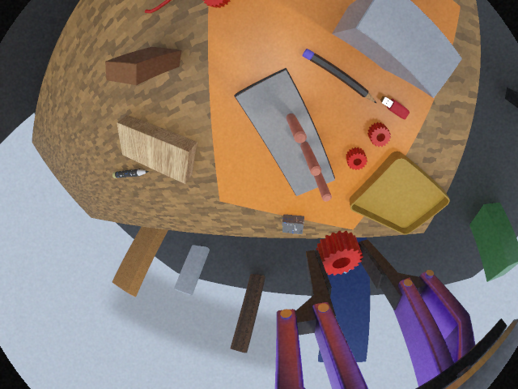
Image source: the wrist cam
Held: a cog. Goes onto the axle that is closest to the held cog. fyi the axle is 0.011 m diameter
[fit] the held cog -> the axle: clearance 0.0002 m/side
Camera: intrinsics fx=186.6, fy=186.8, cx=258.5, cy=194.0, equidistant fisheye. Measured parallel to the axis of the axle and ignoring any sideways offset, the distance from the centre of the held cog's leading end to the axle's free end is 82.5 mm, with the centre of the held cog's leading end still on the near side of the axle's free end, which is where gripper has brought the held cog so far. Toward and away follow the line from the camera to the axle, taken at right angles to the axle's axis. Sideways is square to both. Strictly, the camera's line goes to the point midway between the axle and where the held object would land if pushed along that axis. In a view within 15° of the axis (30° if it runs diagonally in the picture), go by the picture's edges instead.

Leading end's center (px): [336, 245]
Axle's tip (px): [316, 171]
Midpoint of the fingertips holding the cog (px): [338, 253]
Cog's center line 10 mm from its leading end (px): [340, 257]
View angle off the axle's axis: 37°
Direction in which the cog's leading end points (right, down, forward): [0.07, -0.56, 0.82]
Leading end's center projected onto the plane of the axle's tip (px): [311, 172]
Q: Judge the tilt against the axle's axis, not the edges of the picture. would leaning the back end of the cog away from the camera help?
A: yes
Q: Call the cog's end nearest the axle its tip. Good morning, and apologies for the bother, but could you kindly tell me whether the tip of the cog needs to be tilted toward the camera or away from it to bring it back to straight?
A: Toward
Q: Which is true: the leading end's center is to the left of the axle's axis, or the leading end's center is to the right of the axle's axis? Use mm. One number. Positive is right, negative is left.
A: -4.3
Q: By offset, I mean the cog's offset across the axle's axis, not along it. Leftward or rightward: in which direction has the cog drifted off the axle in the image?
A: Leftward
